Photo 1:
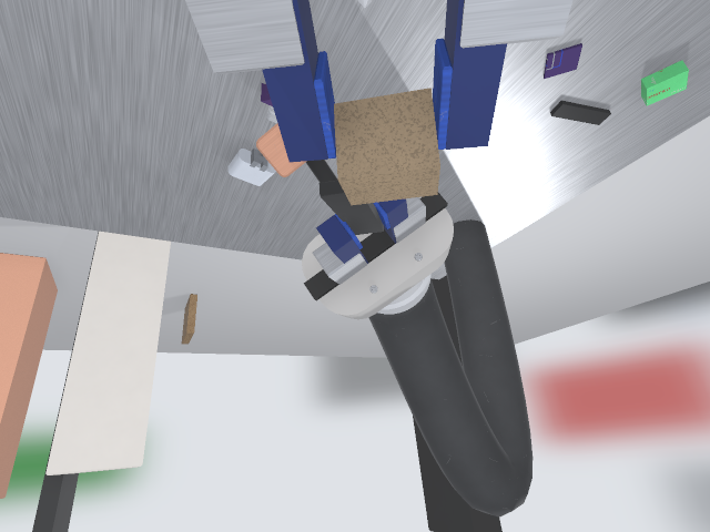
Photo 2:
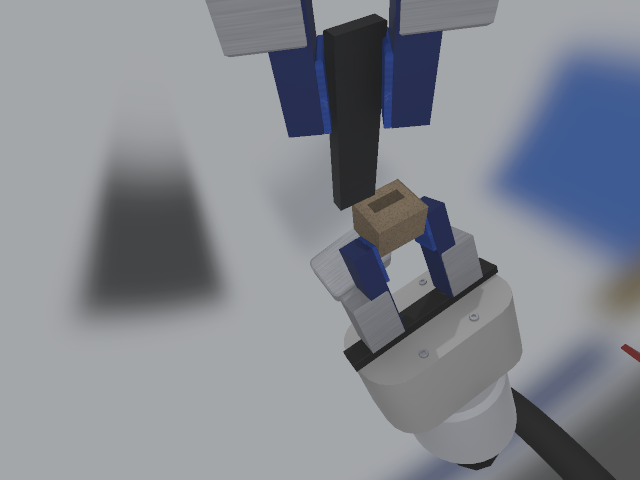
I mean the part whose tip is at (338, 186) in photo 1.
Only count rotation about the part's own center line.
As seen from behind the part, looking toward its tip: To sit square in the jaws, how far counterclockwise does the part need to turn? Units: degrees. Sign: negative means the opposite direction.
-31

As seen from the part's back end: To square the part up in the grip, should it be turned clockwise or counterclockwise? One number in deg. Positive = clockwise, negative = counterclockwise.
31

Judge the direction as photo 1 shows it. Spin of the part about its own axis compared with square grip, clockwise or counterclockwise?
Clockwise

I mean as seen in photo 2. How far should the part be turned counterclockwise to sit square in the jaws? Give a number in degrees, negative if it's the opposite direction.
-31
